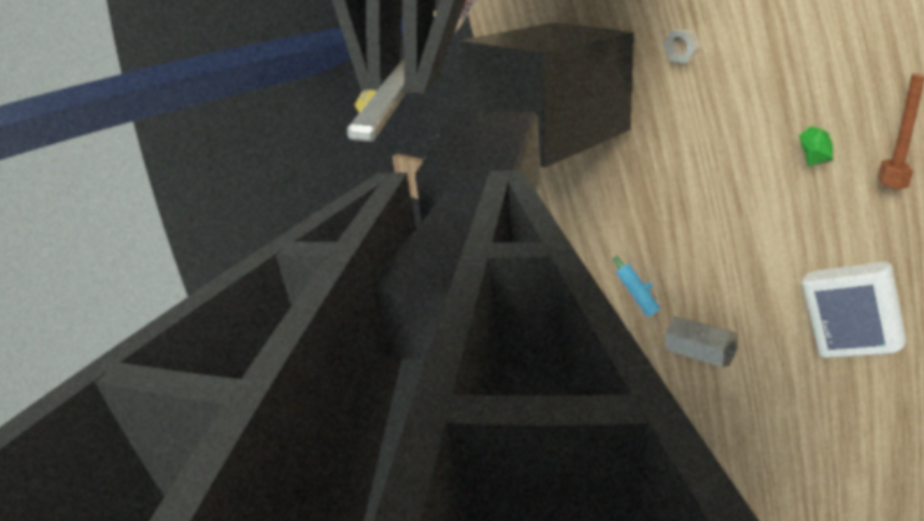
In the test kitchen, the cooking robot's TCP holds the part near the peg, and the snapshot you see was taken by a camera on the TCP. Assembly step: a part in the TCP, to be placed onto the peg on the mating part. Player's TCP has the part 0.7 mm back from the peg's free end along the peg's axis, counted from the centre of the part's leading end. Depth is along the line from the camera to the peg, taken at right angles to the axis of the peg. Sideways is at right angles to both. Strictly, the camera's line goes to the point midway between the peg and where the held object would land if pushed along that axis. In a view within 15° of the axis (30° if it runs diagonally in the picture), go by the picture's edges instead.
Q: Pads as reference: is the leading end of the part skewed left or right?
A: right
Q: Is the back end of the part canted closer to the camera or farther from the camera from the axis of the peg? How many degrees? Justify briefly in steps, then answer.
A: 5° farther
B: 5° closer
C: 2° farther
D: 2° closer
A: If it were straight, the part would be seen about 25° from end-on
It's seen about 27° from end-on
Its back end leans 27 - 25 = 2° farther from the camera, so its leading end points closer to the camera
Final answer: C
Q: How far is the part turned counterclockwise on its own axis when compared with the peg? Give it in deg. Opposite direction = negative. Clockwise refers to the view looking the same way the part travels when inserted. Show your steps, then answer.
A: Across its leading end, its midline runs from (453, 145) to (539, 146)
Matched to the peg, that would run from (453, 140) to (539, 151)
So it's rolled about 8° counterclockwise
Final answer: 8
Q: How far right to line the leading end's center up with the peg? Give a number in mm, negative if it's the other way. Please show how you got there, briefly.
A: Leading end at (495, 145), peg at (360, 135)
Gap along the axis ≈ 0.7 mm
Pushed straight on, it lands at (496, 144)
Its miss has a component of 126.2 px right
Scale that way ≈ 5.25 px/mm
Offset = 126.2 / 5.25 = 24.0 mm
Final answer: -24.0
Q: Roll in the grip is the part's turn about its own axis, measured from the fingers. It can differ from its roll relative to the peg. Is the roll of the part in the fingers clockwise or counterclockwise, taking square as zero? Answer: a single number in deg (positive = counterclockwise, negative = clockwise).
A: 0
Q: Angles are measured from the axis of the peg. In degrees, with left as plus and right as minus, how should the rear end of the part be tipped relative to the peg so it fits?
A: -3°
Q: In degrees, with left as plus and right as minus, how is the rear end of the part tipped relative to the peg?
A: +3°
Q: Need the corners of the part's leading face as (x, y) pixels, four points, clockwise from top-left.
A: (449, 111), (537, 111), (540, 179), (457, 178)
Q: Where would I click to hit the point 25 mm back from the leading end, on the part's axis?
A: (468, 213)
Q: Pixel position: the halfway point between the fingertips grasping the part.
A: (455, 225)
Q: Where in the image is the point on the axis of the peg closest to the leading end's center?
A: (359, 136)
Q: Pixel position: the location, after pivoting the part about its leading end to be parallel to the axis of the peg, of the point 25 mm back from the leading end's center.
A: (478, 213)
